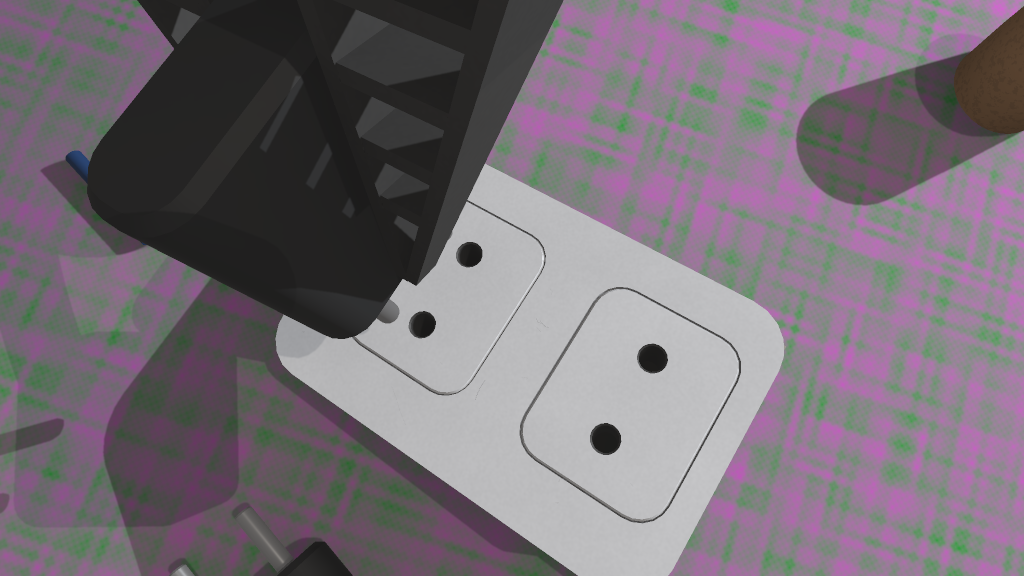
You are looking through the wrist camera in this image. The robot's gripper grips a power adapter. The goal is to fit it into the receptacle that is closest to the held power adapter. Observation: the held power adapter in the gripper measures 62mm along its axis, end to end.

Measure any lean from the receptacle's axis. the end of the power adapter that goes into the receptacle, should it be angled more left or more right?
left
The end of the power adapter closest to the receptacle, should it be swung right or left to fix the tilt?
It should be swung left.
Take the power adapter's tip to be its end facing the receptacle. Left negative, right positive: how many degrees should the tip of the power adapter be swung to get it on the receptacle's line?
-3°
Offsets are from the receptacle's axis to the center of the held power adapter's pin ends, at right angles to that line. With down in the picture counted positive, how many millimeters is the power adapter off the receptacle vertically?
2 mm
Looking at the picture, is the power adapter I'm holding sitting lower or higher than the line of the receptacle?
lower
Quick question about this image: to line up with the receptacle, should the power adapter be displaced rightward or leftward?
It should be displaced rightward.
